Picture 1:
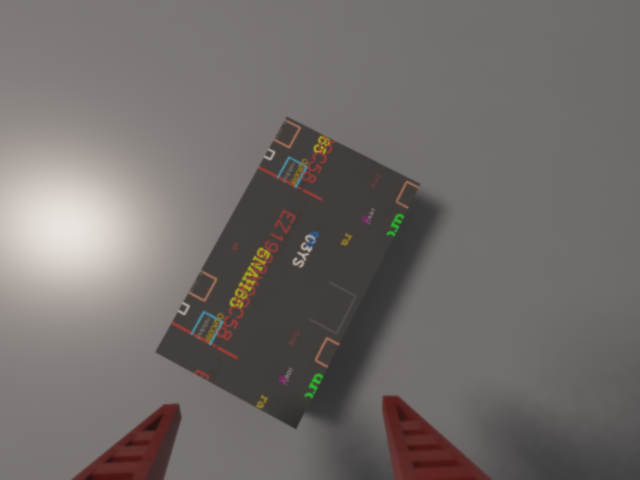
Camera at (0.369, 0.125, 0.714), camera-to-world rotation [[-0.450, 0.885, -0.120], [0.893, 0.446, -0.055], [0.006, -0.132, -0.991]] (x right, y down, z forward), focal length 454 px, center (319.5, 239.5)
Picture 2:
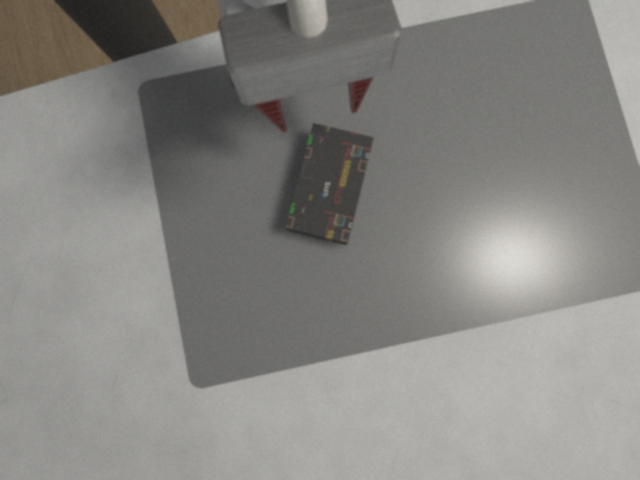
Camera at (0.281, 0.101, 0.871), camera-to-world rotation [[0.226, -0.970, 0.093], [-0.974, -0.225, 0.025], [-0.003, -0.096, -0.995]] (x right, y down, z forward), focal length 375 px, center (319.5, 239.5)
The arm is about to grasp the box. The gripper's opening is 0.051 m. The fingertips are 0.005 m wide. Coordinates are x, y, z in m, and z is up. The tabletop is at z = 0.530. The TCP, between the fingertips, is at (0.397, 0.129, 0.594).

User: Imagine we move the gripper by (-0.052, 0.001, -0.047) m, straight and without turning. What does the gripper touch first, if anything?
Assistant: The box
